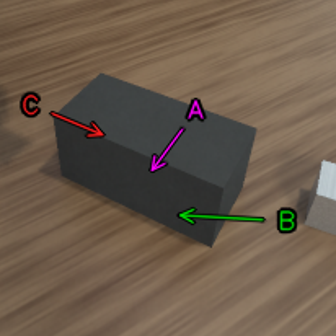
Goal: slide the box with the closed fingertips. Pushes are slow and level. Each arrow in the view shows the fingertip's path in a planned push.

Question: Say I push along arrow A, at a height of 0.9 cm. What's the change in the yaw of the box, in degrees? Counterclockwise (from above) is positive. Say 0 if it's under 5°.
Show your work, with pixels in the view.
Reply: The push goes from [182, 129] to [152, 170].
In the view, it goes mostly down.
The center of mass is at [152, 153]. Projected to the push's height, it's at [151, 171].
The push's line passes through the center of mass.
Pushing down, through the center of mass, slides it with almost no turn.
Answer: 0
